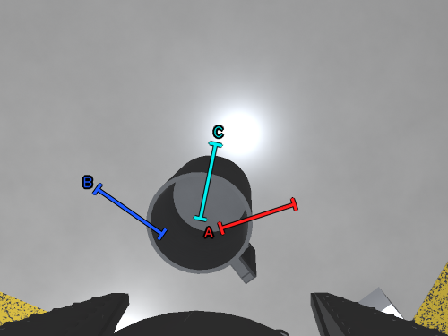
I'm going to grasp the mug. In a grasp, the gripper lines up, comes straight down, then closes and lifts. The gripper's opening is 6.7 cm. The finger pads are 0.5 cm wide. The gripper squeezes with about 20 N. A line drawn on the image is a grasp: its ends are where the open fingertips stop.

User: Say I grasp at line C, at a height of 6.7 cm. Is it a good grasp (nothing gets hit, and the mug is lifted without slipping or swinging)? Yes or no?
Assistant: Yes
